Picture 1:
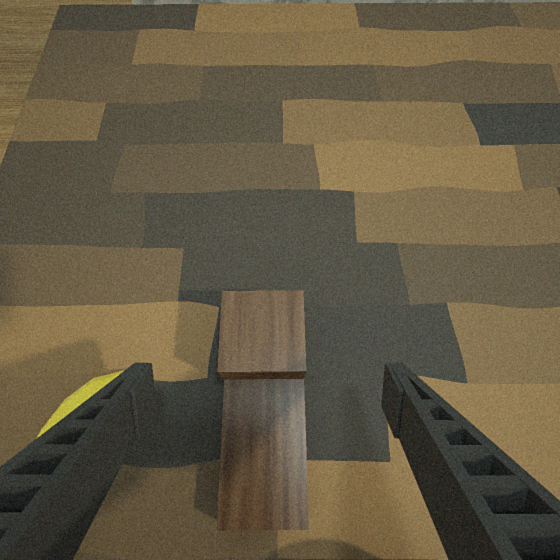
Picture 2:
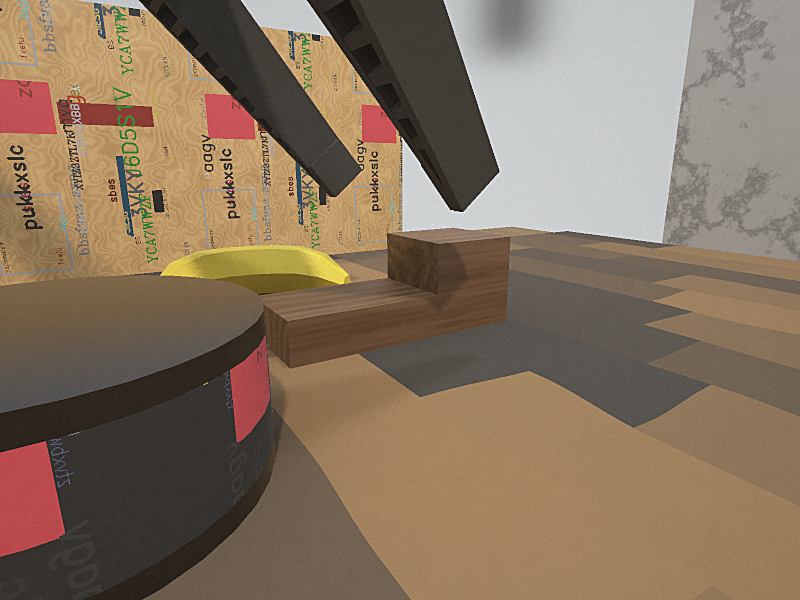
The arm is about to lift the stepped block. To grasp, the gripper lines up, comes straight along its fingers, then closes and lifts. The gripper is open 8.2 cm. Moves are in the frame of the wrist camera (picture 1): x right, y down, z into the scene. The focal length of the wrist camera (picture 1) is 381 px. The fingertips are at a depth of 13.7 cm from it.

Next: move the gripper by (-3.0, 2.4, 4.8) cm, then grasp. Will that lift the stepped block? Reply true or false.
false
